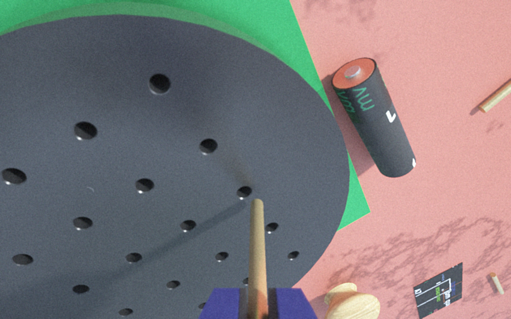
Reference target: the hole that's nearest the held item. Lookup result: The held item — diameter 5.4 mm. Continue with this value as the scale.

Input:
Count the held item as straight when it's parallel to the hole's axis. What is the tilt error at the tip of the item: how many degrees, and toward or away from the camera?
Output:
14° away from the camera
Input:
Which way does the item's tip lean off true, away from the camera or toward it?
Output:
Away
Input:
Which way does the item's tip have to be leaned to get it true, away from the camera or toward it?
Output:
Toward
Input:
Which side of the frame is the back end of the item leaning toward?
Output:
Left
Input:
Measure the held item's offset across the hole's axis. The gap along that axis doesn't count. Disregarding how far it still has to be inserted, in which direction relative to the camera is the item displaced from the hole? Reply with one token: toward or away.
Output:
away
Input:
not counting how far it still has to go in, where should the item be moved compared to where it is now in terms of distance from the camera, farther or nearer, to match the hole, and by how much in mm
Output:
nearer, 3.9 mm
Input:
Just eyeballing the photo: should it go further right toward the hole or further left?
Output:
It should go further left.
